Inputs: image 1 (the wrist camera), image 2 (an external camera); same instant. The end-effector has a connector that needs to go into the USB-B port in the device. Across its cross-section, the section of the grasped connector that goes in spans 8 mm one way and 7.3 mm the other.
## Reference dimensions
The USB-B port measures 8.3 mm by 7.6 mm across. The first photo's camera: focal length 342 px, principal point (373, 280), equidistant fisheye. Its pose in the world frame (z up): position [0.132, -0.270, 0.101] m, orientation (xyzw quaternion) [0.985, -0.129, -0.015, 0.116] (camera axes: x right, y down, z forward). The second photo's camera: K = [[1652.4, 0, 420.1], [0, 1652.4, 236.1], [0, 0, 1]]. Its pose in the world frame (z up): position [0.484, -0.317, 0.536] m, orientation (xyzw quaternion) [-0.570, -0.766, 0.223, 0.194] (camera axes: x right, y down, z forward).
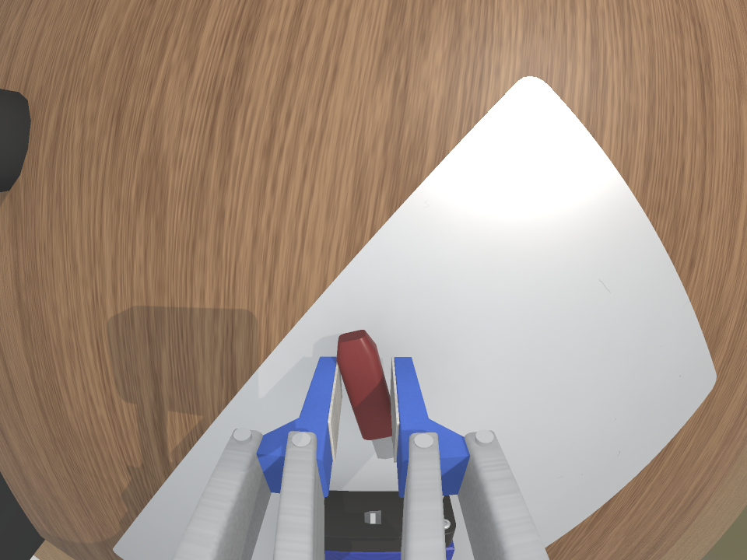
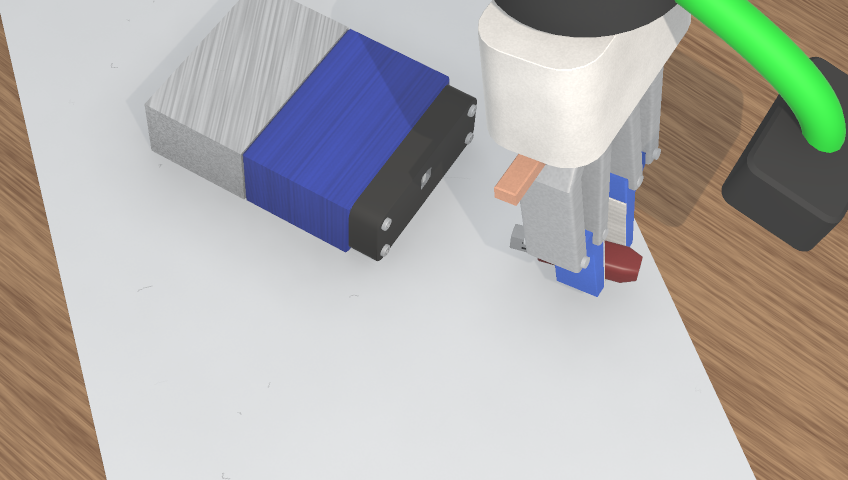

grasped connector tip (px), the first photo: (387, 452)
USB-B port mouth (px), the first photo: (372, 517)
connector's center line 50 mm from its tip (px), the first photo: (353, 340)
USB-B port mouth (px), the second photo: (426, 177)
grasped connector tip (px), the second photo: (512, 234)
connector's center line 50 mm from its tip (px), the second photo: (635, 267)
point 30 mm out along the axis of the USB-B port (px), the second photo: (490, 210)
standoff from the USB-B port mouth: 43.1 mm
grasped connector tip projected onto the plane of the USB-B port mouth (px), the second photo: (419, 187)
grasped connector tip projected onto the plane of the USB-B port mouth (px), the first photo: (384, 517)
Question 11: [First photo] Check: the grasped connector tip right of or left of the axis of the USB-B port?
right
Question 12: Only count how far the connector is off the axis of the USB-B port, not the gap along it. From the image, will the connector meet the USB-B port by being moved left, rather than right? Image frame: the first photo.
Yes
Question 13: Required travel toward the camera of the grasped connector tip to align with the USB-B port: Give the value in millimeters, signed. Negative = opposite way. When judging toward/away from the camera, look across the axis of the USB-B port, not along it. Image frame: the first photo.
0.3
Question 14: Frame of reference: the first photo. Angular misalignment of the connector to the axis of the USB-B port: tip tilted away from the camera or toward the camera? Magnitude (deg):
away, 1°
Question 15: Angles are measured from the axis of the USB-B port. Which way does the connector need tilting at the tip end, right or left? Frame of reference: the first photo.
Left
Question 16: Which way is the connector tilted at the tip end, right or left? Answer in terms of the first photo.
Right
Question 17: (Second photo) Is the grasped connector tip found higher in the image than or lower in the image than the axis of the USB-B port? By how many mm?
lower, 4.7 mm
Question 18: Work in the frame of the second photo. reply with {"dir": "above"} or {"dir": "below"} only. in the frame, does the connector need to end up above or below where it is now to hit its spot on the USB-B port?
{"dir": "above"}
